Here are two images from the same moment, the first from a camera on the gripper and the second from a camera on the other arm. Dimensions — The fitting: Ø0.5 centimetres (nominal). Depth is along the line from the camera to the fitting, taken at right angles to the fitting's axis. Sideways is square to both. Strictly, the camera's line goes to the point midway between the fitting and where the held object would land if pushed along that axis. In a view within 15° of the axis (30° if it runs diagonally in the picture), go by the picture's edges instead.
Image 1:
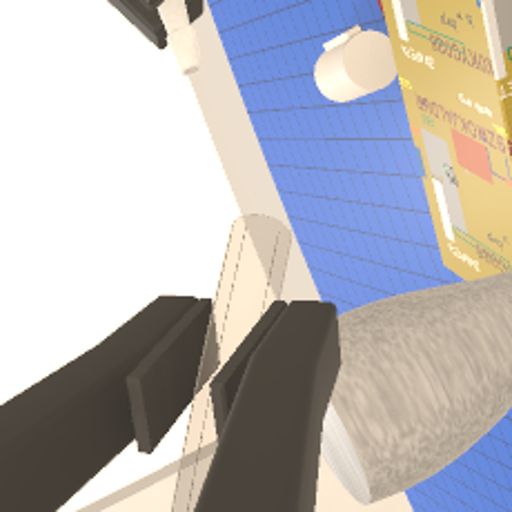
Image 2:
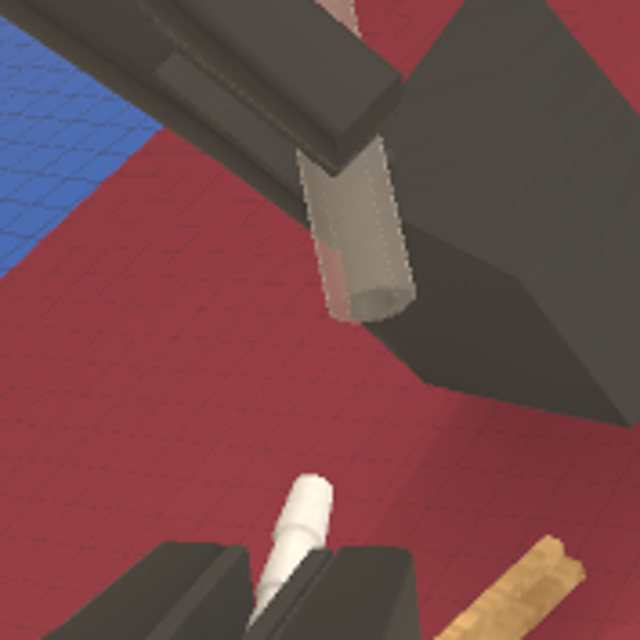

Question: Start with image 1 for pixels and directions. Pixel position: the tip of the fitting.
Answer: [192, 70]
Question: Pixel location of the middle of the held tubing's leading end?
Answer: [262, 230]
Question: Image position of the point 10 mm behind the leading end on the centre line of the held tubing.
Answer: [250, 285]
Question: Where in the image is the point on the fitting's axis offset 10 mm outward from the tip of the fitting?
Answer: [210, 124]
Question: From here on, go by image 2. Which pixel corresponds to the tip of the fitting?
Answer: [313, 488]
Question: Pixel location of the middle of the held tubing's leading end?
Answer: [372, 305]
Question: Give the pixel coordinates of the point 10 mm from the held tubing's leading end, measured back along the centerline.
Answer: [355, 223]
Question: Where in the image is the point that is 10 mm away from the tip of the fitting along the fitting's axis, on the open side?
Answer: [335, 417]
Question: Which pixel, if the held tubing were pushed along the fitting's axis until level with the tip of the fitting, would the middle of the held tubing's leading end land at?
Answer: [311, 503]
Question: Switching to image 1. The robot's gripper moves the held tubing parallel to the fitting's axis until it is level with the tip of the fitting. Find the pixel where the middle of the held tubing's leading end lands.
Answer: [203, 64]
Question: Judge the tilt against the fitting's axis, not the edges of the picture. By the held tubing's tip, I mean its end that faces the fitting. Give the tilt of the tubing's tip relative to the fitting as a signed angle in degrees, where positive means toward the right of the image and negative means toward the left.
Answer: +28.0°
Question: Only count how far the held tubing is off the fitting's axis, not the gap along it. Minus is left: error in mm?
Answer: 2.2 mm
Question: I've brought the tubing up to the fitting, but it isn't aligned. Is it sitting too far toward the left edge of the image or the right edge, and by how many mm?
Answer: The right edge, 2.2 mm
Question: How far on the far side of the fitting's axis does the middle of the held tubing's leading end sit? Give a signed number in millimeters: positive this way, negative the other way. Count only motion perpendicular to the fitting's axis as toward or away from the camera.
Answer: -0.6
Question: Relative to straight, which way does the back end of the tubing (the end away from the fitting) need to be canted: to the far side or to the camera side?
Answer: Far side
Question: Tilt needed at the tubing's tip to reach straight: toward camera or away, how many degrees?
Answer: Toward, 21.9°
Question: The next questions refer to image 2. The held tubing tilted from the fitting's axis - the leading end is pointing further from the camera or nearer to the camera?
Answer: Further
